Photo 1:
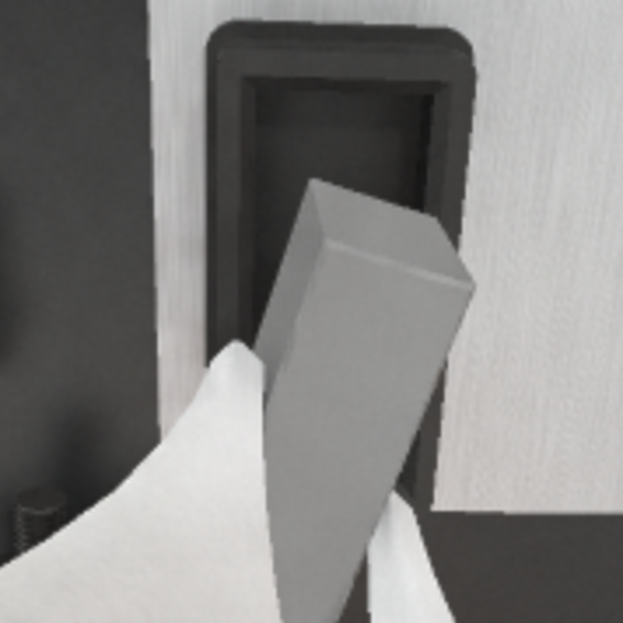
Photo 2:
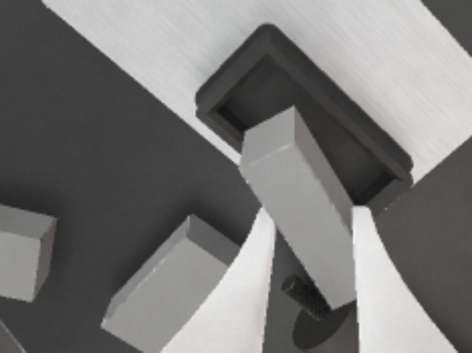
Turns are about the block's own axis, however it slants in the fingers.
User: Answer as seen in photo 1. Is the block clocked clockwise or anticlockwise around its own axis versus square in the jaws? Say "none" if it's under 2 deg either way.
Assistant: anticlockwise
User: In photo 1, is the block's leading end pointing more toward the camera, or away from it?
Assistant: away
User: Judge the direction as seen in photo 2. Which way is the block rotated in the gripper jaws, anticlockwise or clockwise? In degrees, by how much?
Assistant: anticlockwise, 29 deg
